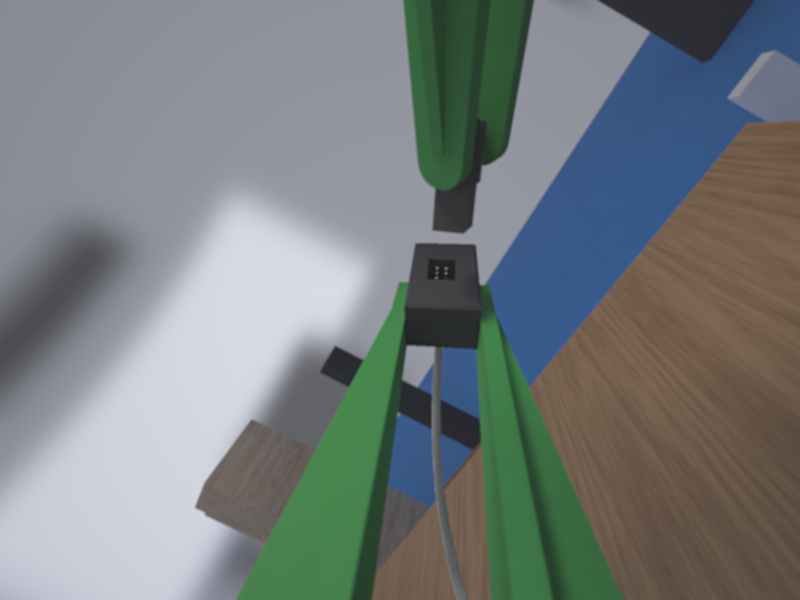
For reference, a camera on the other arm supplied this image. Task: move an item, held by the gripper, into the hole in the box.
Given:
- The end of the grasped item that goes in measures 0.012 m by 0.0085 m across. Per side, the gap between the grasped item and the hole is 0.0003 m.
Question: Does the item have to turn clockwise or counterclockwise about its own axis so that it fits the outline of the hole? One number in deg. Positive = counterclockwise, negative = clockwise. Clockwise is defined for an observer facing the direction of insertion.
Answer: 13
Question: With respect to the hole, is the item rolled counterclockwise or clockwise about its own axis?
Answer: clockwise
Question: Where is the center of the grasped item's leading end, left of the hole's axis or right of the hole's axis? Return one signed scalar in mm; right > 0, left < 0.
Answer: 2.8
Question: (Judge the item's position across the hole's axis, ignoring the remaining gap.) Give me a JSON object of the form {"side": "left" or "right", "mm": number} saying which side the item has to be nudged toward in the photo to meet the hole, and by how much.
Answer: {"side": "left", "mm": 2.8}
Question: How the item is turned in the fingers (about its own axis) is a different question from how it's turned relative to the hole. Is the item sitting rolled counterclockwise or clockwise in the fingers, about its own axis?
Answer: counterclockwise
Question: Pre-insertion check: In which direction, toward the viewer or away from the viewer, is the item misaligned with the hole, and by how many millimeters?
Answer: Toward the viewer, 10.7 mm
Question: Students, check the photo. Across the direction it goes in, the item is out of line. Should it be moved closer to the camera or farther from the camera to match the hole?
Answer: Farther
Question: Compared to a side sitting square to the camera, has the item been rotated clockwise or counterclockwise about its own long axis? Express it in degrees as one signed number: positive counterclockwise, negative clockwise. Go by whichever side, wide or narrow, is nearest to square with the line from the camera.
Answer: -11
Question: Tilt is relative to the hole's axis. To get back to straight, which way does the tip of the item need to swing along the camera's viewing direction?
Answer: Away from the camera
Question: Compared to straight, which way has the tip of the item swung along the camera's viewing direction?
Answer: Toward the camera
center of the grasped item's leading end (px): (453, 229)
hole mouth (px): (441, 269)
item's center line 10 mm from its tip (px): (456, 190)
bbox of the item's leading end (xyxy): [432, 224, 472, 234]
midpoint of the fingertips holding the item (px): (464, 173)
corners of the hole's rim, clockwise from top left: (428, 259), (455, 259), (455, 280), (426, 279)
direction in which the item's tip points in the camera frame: [-0.04, 0.94, 0.35]
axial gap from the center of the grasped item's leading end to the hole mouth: 19.4 mm
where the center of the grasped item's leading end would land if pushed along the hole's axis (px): (449, 288)
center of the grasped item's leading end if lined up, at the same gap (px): (443, 212)
